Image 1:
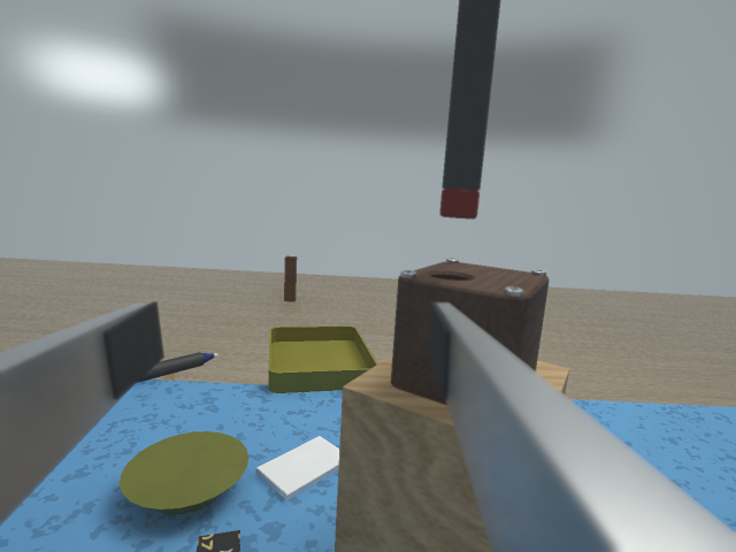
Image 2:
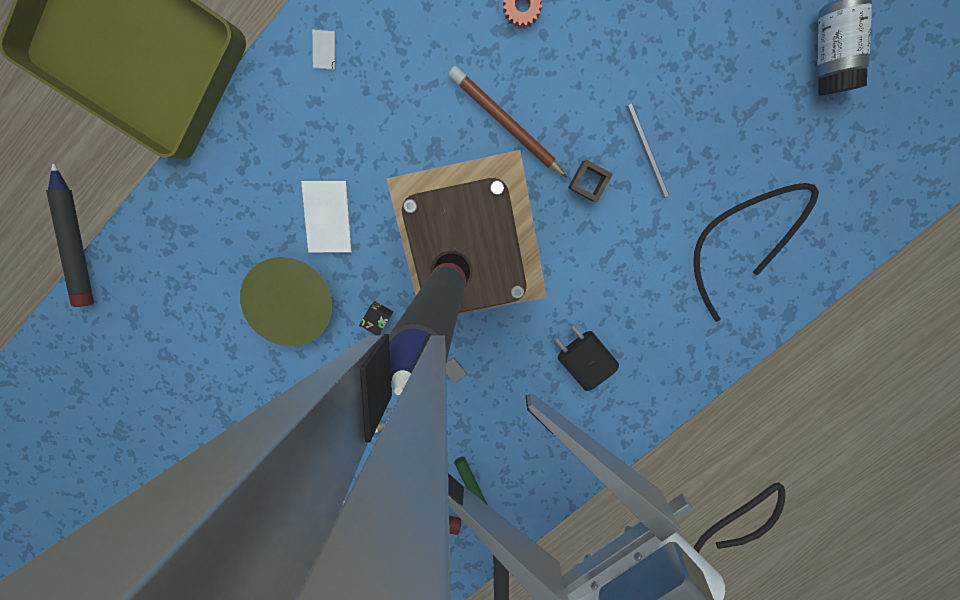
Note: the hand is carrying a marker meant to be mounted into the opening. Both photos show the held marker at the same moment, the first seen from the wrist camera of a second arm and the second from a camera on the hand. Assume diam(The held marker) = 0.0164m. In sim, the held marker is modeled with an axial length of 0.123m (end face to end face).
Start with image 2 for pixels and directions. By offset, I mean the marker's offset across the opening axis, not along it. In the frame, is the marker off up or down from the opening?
up
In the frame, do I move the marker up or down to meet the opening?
down
